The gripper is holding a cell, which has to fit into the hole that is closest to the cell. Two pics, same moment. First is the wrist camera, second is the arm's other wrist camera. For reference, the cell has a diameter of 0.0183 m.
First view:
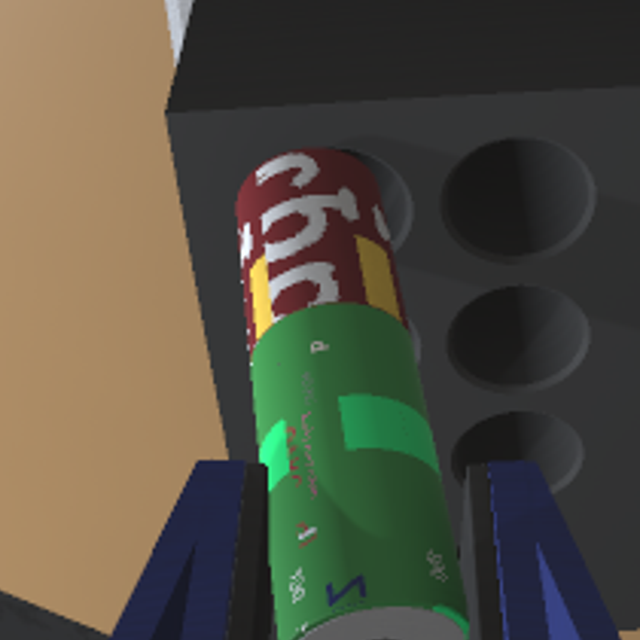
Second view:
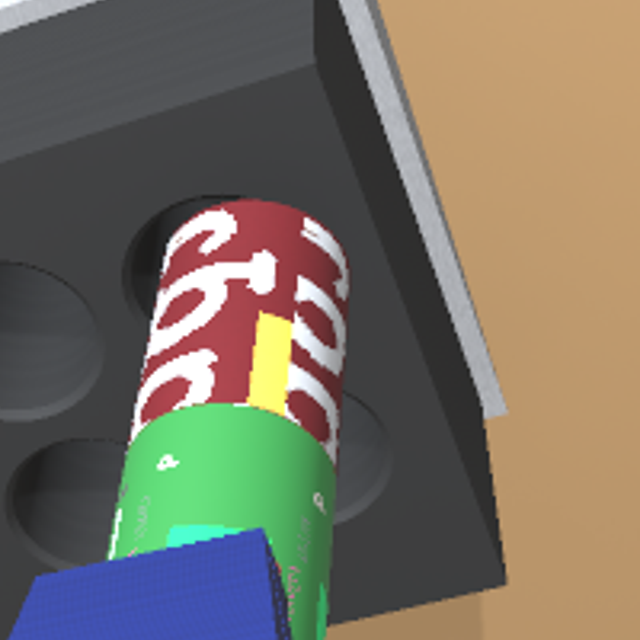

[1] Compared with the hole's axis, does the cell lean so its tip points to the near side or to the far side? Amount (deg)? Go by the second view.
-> 9° to the near side

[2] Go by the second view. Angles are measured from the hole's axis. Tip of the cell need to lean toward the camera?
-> No

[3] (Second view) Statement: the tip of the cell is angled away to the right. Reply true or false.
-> true

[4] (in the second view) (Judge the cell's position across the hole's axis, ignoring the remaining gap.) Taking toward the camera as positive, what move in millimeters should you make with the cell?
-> -4.5 mm

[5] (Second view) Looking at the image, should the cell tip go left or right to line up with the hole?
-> left
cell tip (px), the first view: [308, 202]
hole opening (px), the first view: [334, 212]
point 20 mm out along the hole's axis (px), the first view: [331, 309]
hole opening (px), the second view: [222, 282]
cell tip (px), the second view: [257, 270]
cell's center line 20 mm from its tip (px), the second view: [237, 417]
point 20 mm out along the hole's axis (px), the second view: [213, 399]
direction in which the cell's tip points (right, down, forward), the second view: [0.12, -0.67, 0.73]
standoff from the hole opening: 4.5 mm
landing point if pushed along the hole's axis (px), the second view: [258, 246]
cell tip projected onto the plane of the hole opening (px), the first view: [309, 182]

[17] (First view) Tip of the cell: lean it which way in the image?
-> Right
